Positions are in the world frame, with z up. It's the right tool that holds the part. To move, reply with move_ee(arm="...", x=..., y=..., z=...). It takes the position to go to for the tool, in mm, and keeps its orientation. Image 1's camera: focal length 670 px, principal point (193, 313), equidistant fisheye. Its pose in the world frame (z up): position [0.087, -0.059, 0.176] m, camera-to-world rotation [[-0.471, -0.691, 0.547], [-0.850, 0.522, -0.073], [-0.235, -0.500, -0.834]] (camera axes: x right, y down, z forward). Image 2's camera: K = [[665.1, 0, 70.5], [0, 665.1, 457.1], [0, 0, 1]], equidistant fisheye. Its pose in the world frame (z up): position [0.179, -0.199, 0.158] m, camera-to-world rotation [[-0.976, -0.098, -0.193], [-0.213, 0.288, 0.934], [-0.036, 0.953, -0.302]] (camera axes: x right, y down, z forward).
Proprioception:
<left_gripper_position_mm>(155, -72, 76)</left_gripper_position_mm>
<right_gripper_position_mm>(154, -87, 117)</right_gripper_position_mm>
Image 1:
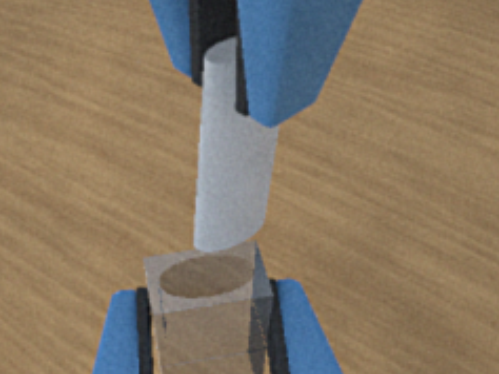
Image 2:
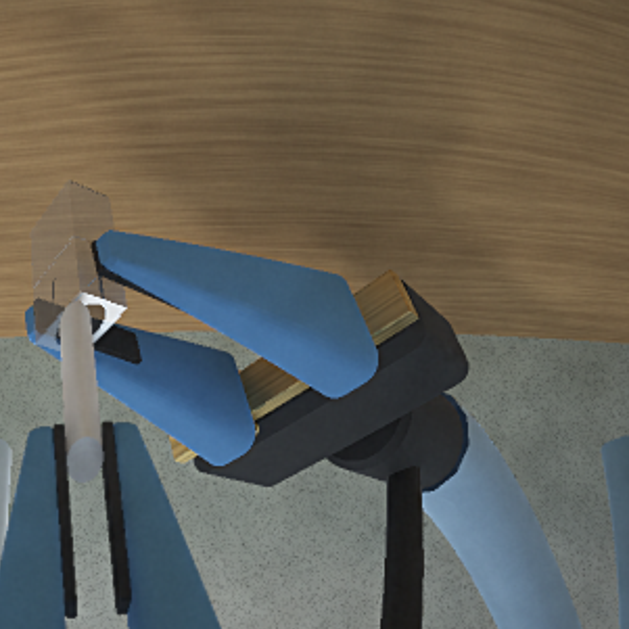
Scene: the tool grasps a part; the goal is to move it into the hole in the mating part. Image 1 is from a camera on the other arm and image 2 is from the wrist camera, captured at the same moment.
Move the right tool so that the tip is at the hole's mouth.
move_ee(arm="right", x=151, y=-80, z=113)
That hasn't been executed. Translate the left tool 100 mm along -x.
move_ee(arm="left", x=55, y=-72, z=76)
